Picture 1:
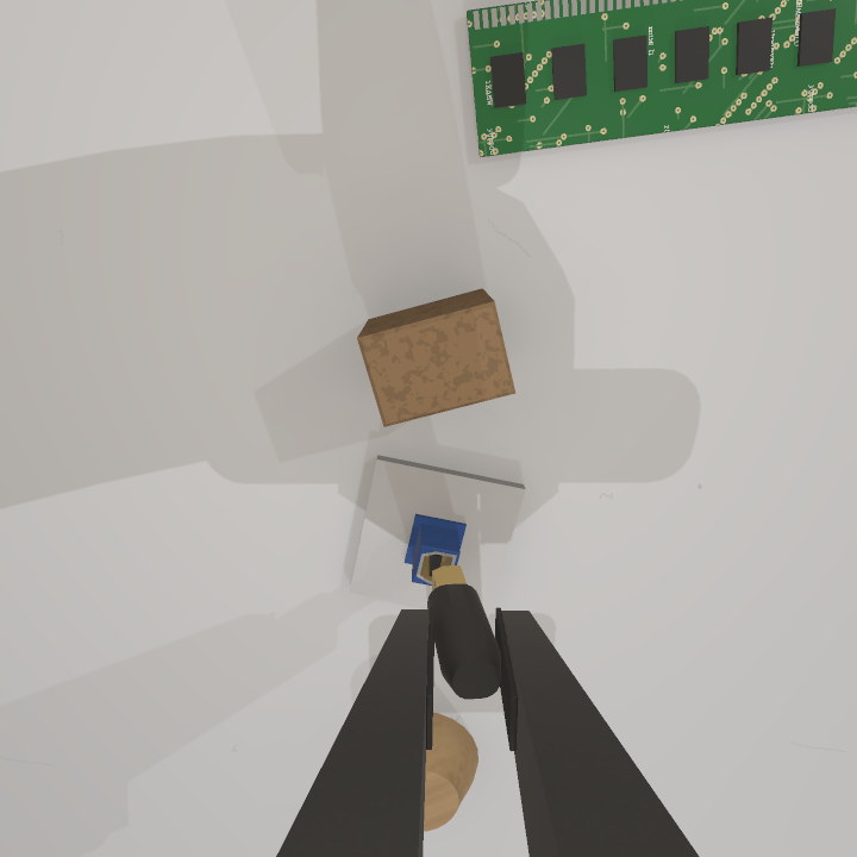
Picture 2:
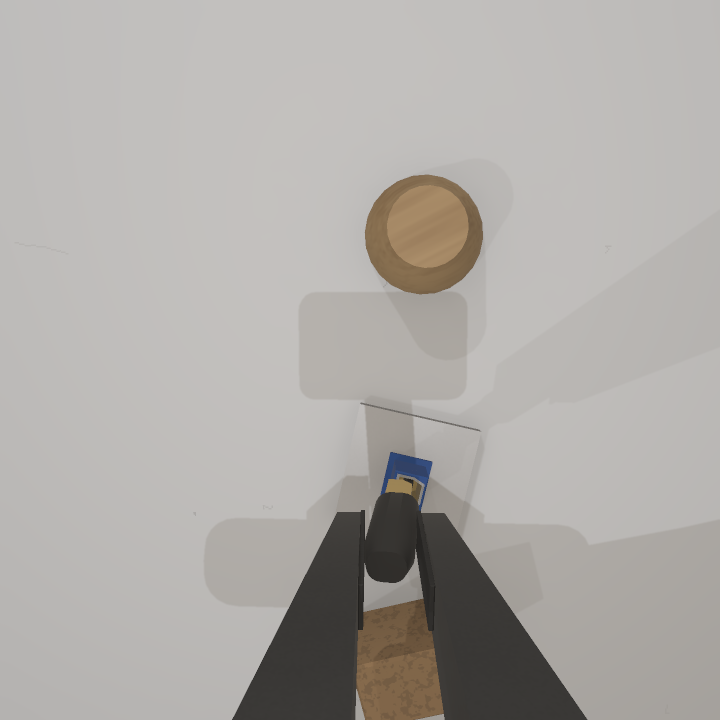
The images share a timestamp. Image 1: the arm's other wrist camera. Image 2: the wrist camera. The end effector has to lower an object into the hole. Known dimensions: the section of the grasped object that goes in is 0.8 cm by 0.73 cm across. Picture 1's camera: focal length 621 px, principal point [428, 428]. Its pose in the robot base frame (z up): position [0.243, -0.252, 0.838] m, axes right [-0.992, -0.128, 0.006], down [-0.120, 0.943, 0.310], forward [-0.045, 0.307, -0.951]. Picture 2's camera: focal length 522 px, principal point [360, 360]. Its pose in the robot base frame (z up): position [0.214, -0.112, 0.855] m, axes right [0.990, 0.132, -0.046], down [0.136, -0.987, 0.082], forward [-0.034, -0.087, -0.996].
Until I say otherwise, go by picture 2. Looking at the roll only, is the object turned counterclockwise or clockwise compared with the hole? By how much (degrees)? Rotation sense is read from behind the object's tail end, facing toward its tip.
12° counterclockwise
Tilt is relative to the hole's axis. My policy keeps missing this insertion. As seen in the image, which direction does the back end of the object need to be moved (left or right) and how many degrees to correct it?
Right, 7 degrees
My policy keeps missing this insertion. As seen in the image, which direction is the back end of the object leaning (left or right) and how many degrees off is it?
Left, 7 degrees
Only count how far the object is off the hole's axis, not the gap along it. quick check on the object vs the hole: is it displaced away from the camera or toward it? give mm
toward the camera, 1.5 mm
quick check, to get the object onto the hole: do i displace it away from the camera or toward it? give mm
away from the camera, 1.5 mm
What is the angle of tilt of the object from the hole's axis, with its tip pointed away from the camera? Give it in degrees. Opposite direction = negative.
-4
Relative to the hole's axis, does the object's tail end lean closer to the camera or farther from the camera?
farther
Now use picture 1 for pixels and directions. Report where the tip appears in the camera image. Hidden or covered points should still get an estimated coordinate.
[446, 579]
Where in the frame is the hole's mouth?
[435, 568]
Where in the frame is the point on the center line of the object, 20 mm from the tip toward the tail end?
[458, 619]
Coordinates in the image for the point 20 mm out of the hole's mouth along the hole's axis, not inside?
[437, 612]
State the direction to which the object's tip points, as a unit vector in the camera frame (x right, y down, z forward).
[-0.11, -0.23, 0.97]
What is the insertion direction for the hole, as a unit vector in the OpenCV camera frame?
[-0.01, -0.31, 0.95]
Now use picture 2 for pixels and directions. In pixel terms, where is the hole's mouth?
[408, 491]
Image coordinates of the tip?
[400, 491]
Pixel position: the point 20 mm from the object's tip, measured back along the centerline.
[394, 521]
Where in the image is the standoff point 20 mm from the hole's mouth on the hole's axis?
[411, 515]
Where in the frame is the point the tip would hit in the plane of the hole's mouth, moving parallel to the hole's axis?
[400, 487]
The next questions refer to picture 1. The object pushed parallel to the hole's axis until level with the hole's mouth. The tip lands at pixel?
[445, 572]
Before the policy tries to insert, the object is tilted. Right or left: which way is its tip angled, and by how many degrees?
Left, 6 degrees
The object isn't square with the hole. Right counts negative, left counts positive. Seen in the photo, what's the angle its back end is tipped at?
-6°
